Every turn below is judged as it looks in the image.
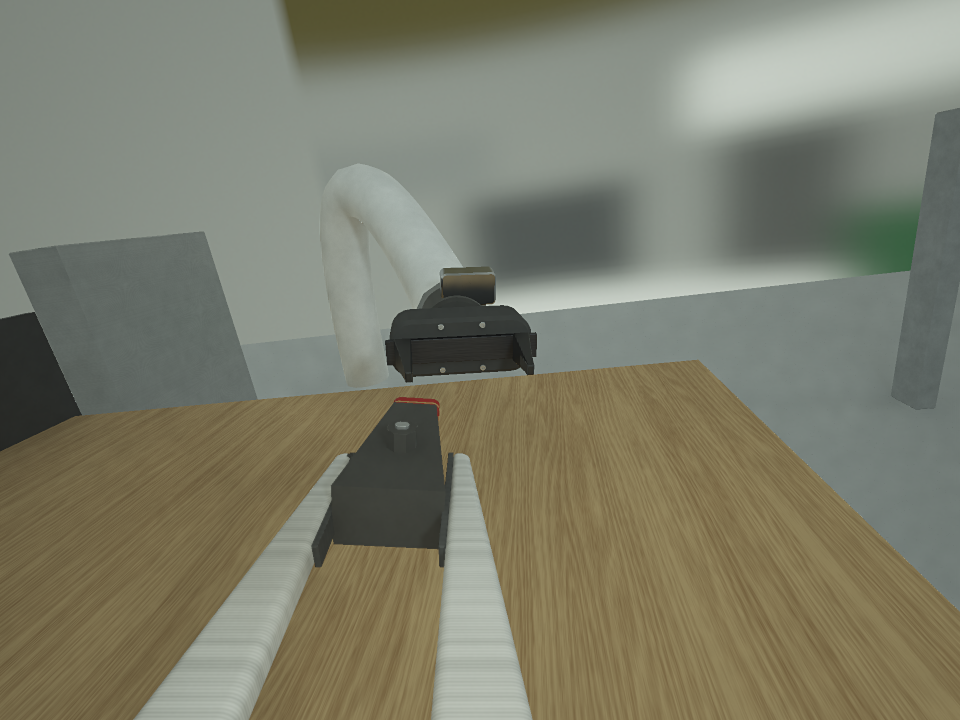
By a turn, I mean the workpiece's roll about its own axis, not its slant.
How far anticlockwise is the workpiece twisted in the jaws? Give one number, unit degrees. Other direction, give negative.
-4
